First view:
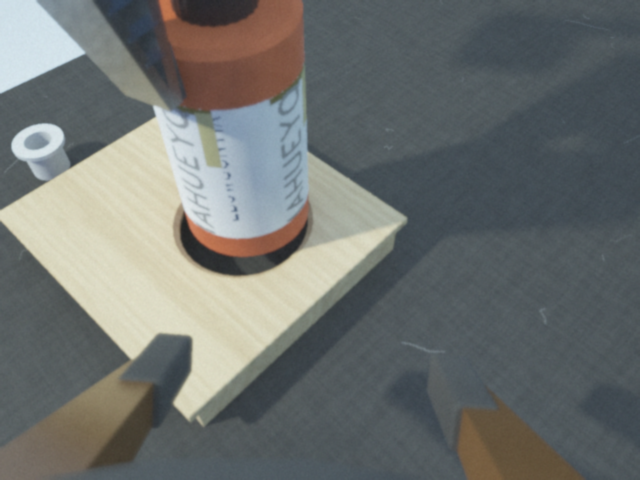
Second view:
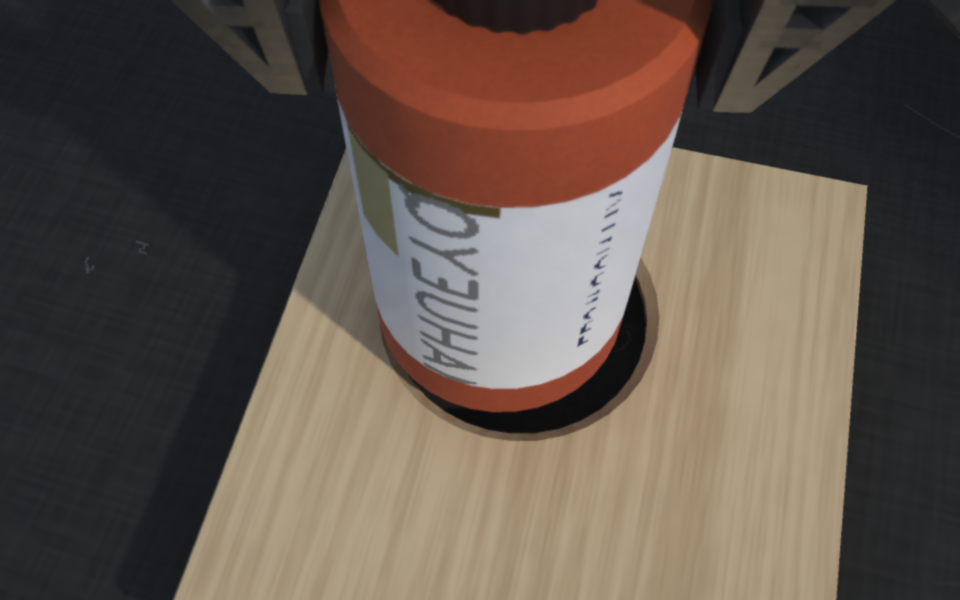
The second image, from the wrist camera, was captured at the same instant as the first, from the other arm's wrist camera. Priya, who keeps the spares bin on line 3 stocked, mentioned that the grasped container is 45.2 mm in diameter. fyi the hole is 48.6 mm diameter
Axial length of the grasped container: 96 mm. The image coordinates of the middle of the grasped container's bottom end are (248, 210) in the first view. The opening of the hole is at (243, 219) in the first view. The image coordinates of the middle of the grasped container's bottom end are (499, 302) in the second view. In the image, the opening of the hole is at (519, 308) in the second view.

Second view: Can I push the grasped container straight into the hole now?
No. Shift the grasped container 3.7 mm right. Then slide it straight in.
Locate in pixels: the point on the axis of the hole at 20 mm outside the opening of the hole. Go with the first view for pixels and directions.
(237, 183)
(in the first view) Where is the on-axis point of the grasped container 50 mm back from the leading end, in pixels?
(232, 105)
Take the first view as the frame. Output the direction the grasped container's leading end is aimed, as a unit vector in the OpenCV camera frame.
[0.00, 0.60, 0.80]
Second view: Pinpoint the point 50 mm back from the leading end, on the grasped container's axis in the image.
(507, 139)
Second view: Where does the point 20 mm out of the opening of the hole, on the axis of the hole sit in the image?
(523, 254)
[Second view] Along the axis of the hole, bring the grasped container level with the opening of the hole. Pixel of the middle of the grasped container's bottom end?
(499, 306)
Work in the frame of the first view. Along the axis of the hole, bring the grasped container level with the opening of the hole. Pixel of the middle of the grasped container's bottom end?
(249, 213)
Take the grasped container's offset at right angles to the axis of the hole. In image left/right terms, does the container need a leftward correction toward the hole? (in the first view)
Yes
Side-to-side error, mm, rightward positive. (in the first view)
2.6 mm
